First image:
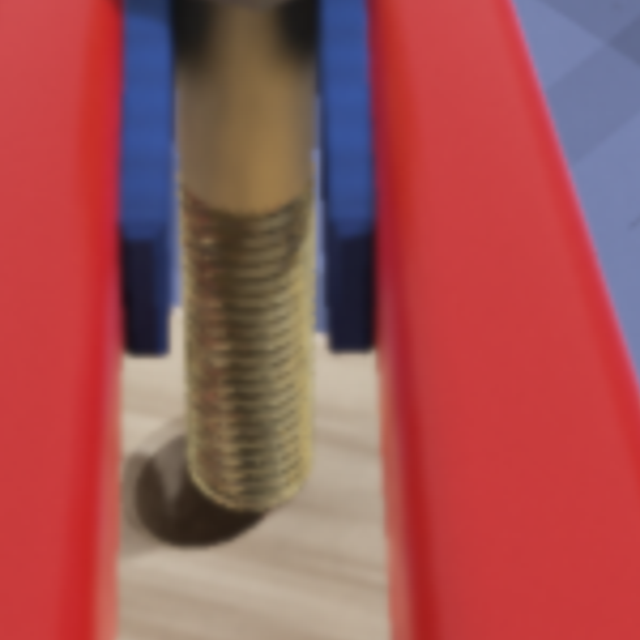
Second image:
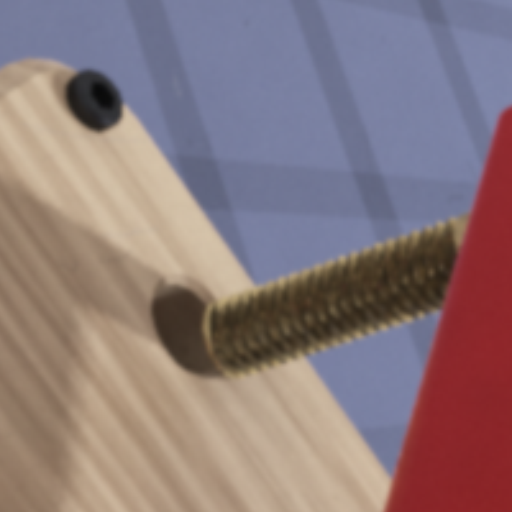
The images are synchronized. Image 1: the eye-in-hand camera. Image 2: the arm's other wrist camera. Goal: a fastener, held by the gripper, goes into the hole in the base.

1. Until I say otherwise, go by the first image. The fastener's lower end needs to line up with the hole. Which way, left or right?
left
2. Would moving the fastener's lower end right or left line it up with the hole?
left
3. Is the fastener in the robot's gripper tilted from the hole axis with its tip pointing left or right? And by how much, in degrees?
11 degrees left
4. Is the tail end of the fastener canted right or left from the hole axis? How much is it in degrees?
11 degrees right
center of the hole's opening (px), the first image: [202, 479]
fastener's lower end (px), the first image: [250, 461]
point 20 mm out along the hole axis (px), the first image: [100, 194]
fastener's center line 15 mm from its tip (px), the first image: [247, 242]
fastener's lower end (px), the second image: [224, 340]
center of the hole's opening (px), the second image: [193, 325]
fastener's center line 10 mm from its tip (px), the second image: [347, 298]
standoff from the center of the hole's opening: 0.7 mm
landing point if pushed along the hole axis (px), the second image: [217, 344]
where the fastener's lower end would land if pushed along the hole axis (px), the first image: [253, 470]
